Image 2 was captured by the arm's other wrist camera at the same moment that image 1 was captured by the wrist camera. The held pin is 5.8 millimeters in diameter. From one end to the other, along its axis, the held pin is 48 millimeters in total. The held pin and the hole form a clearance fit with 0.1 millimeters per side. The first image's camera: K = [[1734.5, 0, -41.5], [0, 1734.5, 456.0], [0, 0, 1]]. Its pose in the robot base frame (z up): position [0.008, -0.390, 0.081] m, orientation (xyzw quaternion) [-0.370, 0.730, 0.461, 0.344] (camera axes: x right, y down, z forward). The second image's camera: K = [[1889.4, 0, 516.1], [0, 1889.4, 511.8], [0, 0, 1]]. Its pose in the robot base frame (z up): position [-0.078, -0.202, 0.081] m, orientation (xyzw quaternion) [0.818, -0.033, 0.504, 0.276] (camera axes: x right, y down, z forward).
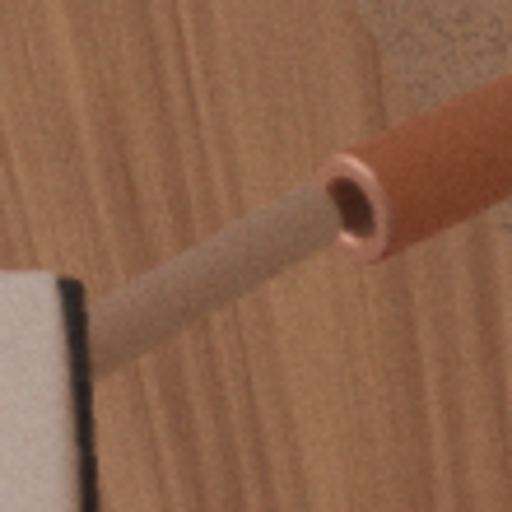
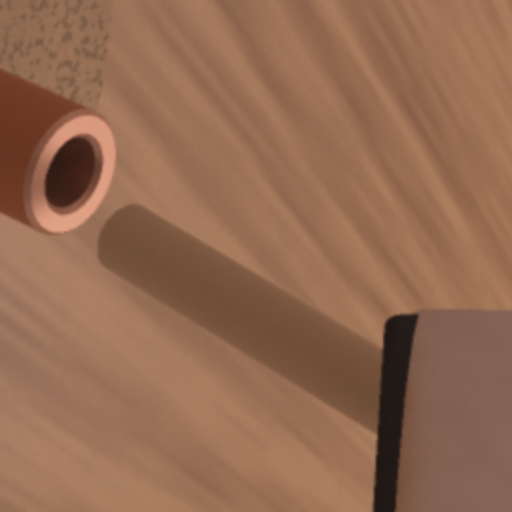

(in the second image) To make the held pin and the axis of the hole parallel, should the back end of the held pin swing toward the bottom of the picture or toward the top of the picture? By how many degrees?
4.7° up
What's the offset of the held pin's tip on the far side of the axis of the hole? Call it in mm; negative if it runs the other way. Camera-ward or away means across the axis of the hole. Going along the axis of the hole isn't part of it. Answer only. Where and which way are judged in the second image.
1.9
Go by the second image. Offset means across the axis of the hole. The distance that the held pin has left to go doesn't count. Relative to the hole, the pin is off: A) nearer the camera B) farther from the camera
B
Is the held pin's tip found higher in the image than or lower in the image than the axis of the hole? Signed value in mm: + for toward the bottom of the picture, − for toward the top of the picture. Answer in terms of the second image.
2.7
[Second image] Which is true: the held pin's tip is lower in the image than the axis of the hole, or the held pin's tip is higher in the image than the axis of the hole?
Lower
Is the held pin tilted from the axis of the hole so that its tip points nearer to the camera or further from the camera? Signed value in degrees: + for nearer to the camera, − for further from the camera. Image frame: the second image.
-2.5
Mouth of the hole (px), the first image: (349, 211)
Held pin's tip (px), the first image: (321, 211)
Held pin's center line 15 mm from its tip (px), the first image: (195, 284)
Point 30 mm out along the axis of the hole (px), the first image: (76, 343)
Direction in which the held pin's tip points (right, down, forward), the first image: [0.79, -0.47, 0.40]
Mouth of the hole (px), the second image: (74, 174)
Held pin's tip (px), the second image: (118, 233)
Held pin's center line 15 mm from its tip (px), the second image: (257, 317)
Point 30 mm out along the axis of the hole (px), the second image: (382, 319)
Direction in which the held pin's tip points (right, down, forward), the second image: [-0.79, -0.49, 0.37]
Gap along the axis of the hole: 4.8 mm
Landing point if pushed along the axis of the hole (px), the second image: (73, 212)
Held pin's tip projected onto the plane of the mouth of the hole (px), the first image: (363, 191)
